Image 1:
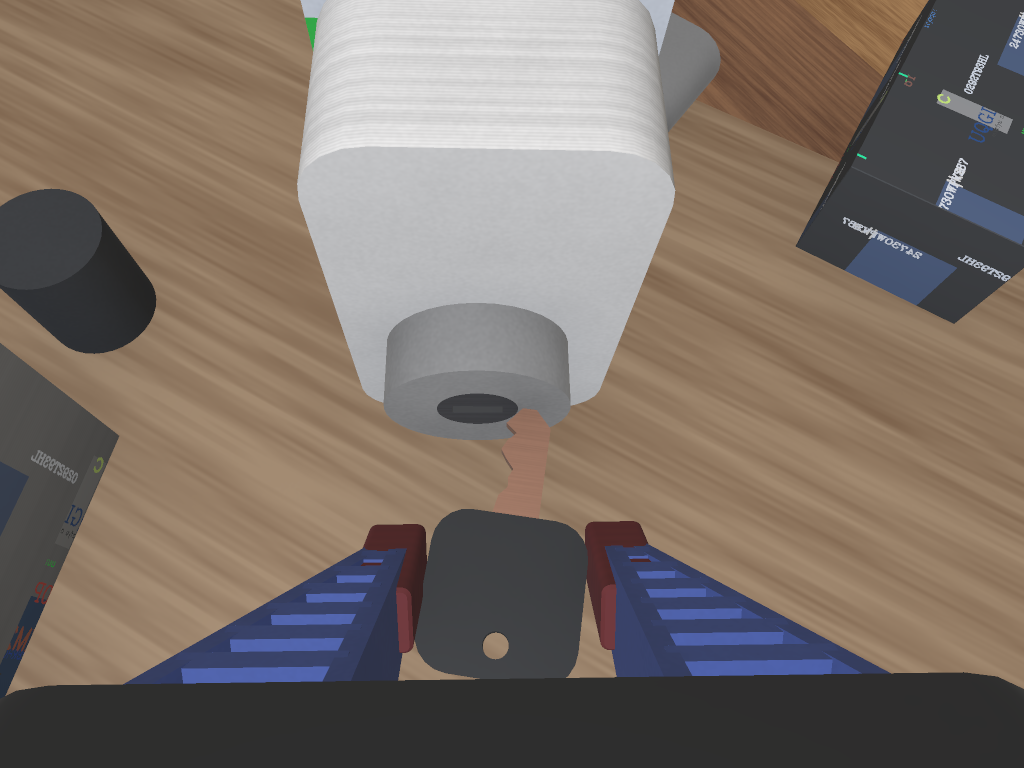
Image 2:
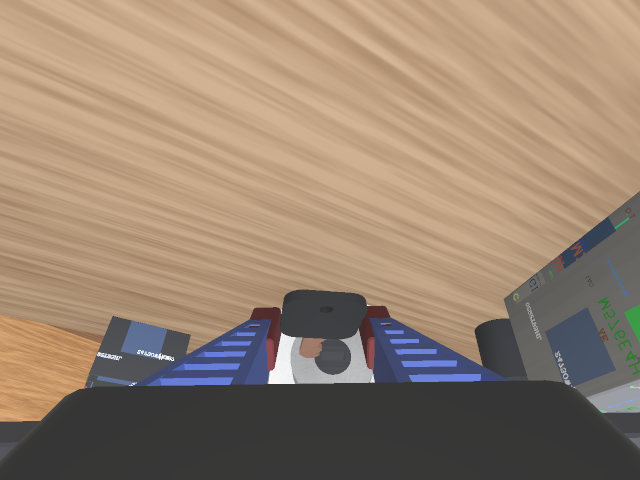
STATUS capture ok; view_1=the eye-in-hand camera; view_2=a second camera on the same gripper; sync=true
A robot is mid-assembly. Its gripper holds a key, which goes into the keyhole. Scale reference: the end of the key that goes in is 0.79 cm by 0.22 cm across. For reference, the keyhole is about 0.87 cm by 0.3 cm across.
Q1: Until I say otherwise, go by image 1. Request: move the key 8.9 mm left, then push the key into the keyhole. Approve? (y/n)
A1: No. Tilt the key's rear end 9 degrees right, pivoting on its tip. Twist it 3 degrees clockwise, as seen from its rear end. Then make that move, and slide it straight in.
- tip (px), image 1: (529, 411)
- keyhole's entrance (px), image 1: (477, 409)
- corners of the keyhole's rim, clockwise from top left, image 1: (451, 405), (503, 406), (502, 412), (452, 412)
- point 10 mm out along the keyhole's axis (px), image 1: (477, 465)
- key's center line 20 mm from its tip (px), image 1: (512, 526)
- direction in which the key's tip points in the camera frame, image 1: [0.15, -0.92, 0.37]
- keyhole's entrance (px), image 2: (332, 356)
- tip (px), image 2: (308, 355)
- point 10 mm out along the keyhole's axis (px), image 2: (333, 345)
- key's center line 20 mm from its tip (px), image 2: (316, 331)
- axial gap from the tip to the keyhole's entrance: 0.4 mm
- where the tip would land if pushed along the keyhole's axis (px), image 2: (308, 355)
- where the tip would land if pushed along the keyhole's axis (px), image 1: (529, 409)

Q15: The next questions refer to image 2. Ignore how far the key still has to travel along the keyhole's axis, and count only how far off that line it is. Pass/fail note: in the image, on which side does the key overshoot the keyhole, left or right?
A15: Left

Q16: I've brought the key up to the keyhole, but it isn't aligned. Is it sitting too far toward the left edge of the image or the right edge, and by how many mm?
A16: The left edge, 8.9 mm
